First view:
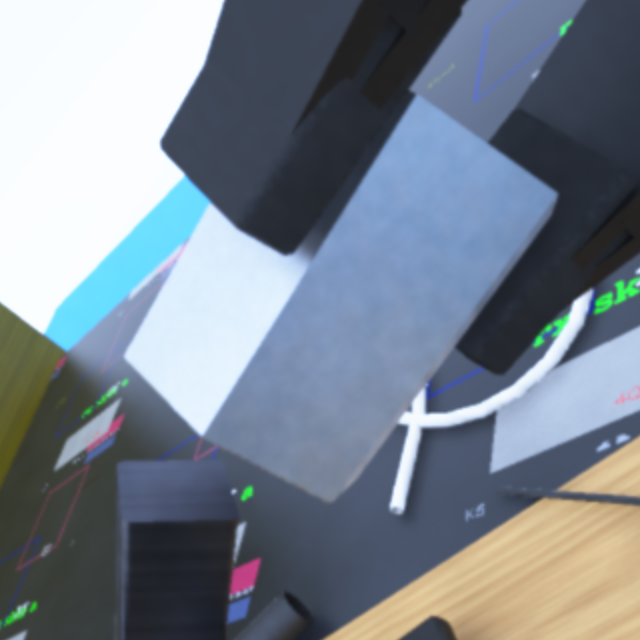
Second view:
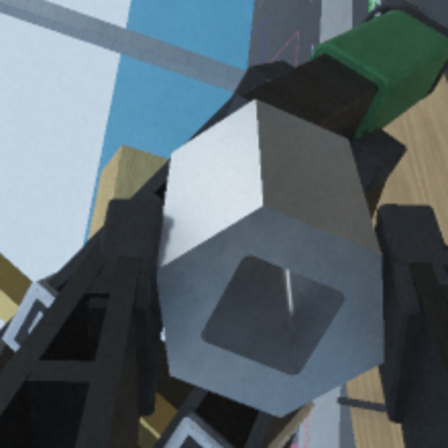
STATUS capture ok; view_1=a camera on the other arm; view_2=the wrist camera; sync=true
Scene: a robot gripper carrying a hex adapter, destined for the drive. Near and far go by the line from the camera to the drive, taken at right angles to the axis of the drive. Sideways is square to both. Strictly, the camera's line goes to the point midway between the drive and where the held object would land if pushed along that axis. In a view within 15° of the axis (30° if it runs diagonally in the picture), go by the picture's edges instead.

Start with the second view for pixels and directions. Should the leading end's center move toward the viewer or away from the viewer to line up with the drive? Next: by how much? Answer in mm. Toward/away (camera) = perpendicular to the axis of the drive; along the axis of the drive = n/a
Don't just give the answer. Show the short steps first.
The second view: leading end at (263, 190), drive at (253, 147)
The first view: leading end at (243, 423), drive at (175, 489)
Let g be the gap along the axis, d the offset away from the second view's camera, and s the offset downward in the second view
s ≈ 6.4 mm
In the second view it looks 2.1 mm out along the axis: 0.54 g + 0.84 d - 0.03 s = 2.1
In the first view it looks 7.3 mm out along the axis: 0.85 g - 0.5 d - 0.17 s = 7.3
Solving: g = 8.3 mm, d = -2.6 mm
Answer: 2.6 mm away

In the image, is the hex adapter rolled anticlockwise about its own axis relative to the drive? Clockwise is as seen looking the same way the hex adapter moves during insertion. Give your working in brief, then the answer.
Across its leading end, its midline runs from (177, 154) to (346, 225)
Matched to the drive, that would run from (176, 157) to (347, 222)
So it's rolled about 2° clockwise
Answer: no

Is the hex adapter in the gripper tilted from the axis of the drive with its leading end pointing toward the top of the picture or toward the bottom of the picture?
up

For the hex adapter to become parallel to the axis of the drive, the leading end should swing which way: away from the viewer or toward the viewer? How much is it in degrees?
20° toward
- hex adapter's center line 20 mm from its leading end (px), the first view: (355, 251)
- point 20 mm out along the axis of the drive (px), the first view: (184, 316)
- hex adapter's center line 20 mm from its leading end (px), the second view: (268, 262)
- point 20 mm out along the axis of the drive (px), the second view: (186, 187)
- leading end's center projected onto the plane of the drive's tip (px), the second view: (287, 173)
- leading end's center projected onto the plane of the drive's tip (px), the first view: (236, 490)
